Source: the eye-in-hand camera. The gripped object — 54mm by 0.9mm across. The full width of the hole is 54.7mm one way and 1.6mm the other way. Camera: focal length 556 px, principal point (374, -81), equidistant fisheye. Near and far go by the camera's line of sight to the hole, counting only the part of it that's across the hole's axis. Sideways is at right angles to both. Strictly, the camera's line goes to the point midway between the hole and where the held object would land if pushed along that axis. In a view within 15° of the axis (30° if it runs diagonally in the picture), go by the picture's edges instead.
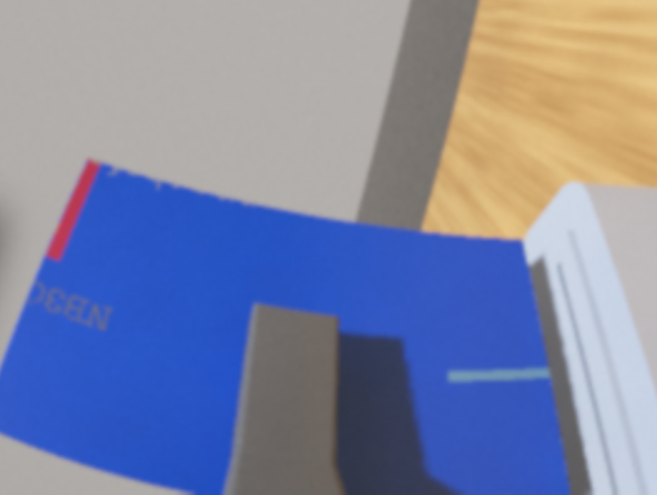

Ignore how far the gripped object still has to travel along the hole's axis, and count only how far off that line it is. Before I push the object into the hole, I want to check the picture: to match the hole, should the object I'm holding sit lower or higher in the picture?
lower
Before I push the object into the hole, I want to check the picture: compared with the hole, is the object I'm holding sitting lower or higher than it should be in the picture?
higher
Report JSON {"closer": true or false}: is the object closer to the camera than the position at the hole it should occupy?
{"closer": false}
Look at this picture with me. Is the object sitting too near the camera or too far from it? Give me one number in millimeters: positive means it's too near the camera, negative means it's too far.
-4 mm
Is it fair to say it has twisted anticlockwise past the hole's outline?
No
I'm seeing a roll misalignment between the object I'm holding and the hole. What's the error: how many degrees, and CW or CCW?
2° CW
